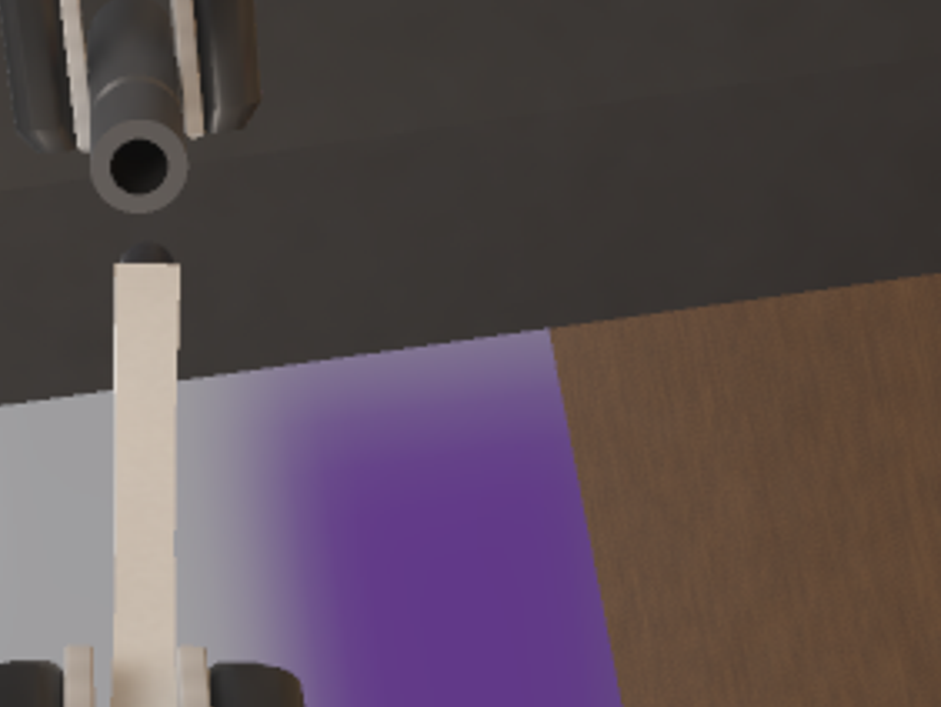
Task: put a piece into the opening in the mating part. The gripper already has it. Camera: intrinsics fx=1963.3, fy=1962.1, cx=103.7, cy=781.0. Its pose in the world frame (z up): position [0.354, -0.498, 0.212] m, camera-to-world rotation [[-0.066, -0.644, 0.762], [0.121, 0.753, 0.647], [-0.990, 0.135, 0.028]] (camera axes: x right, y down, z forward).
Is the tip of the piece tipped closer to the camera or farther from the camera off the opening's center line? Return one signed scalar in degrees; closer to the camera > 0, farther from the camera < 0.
1
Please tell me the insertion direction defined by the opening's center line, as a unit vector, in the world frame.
[1.00, 0.00, -0.06]
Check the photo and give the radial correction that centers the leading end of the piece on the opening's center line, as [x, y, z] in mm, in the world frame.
[0.0, -2.5, 0.0]
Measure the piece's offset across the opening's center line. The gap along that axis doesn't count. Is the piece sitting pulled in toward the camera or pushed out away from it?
Pushed out away from the camera, 2 mm.
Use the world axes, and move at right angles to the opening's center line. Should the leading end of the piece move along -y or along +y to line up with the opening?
-y
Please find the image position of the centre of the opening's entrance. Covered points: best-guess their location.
(139, 167)
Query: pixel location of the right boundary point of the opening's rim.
(168, 165)
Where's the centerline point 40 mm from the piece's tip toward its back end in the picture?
(143, 616)
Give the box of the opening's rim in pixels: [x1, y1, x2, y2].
[110, 138, 168, 194]
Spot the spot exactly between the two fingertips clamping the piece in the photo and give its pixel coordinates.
(133, 702)
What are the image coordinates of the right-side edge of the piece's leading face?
(174, 264)
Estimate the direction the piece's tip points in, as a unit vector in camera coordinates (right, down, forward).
[0.02, -0.67, 0.74]
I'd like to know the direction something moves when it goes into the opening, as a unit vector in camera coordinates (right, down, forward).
[-0.01, -0.65, 0.76]
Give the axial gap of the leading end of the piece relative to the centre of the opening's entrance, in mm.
11 mm
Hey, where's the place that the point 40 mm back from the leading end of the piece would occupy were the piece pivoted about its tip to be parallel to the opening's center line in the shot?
(167, 600)
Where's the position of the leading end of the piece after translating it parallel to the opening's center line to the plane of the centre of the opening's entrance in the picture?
(142, 199)
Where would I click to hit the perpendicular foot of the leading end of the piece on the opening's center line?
(143, 233)
